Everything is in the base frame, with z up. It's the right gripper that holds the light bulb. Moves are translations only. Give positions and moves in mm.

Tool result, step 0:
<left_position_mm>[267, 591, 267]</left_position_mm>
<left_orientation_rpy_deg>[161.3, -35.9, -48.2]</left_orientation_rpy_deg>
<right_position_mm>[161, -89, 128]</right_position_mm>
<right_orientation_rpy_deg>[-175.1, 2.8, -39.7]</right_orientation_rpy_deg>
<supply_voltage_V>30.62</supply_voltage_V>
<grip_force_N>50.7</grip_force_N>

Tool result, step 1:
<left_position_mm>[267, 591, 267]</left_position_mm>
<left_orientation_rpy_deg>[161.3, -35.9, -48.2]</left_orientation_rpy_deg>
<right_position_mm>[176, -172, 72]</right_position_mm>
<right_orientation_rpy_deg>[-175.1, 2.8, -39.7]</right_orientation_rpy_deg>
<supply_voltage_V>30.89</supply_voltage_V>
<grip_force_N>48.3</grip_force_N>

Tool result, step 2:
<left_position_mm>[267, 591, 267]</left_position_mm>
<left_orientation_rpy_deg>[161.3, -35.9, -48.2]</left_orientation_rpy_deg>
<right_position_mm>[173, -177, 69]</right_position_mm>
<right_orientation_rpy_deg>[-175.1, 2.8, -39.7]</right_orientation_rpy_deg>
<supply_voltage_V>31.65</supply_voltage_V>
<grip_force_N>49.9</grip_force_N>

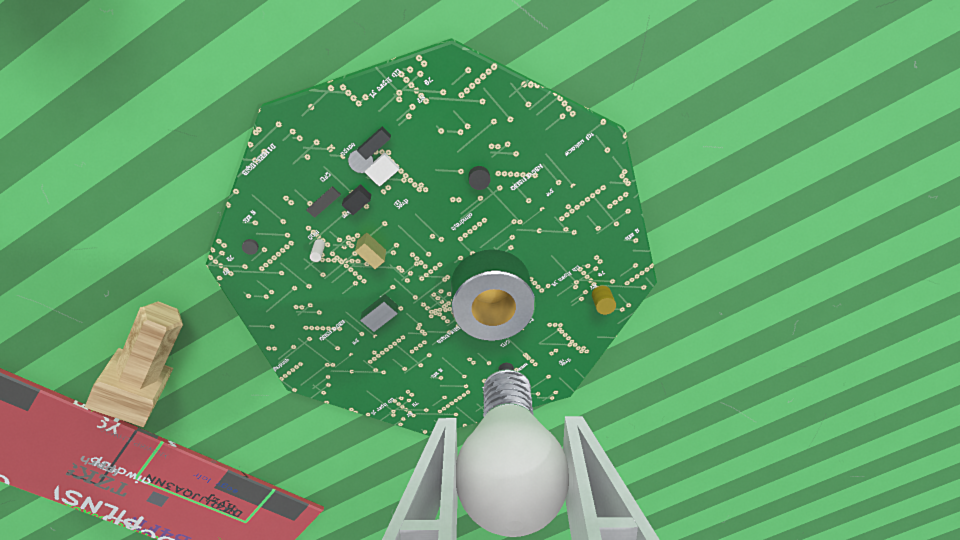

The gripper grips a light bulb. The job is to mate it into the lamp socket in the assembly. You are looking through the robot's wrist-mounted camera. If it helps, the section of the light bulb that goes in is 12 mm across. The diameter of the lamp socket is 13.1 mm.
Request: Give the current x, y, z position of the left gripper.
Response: [267, 591, 267]
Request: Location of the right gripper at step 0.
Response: [161, -89, 128]
